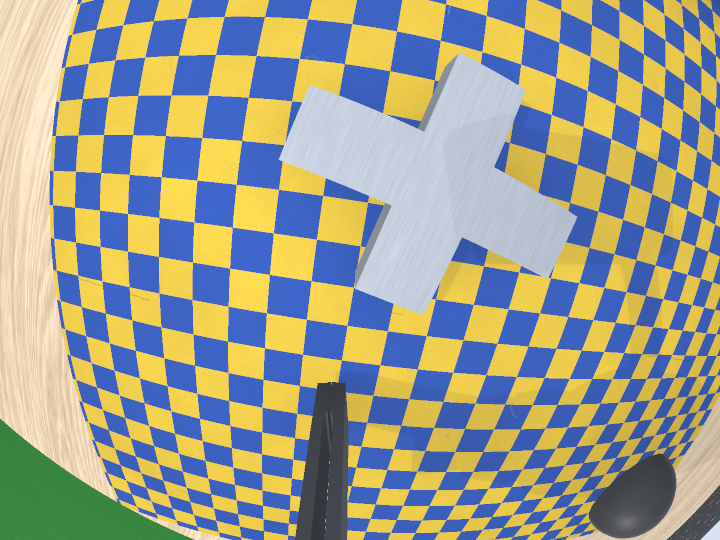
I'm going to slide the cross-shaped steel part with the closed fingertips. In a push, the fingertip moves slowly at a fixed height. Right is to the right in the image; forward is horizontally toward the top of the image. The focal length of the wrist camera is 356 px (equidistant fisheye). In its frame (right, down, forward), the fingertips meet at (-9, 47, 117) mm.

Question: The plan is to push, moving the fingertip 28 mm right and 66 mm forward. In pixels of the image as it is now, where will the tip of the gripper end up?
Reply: (427, 212)

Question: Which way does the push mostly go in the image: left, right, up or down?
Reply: up

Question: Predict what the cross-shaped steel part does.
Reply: It slides along with almost no turn.
